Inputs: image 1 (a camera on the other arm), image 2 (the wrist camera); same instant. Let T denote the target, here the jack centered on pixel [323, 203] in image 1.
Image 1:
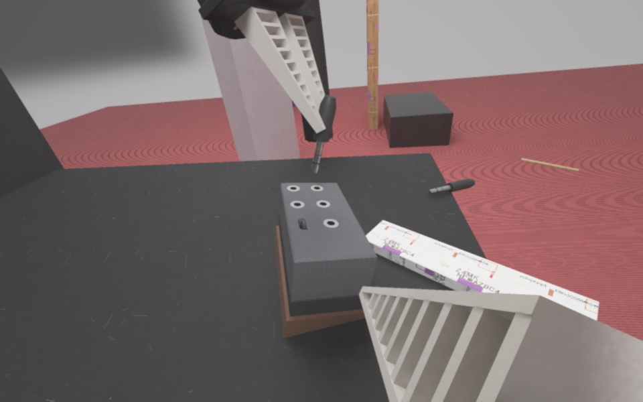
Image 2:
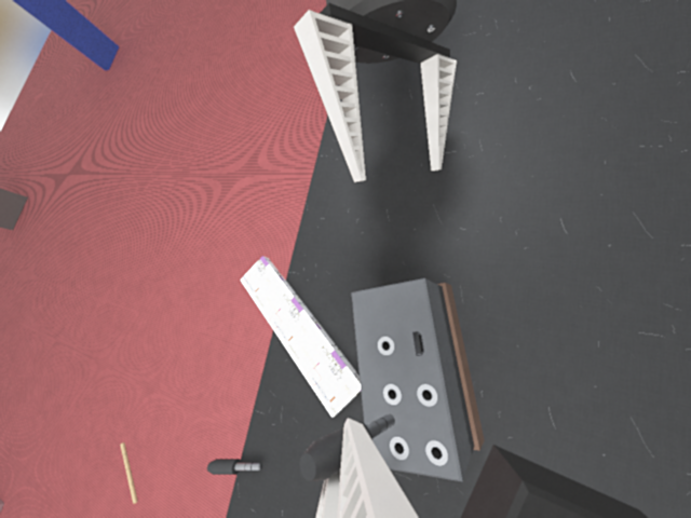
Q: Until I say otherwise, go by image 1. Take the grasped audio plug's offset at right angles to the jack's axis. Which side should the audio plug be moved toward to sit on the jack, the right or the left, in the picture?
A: right
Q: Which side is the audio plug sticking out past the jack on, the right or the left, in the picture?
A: left
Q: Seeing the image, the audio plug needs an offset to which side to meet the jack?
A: The right
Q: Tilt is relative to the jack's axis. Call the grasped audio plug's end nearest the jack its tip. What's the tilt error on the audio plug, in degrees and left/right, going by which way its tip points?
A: 6° left
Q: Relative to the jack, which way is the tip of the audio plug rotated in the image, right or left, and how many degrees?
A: Left, 6 degrees
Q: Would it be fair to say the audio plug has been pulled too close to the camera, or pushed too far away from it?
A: pushed
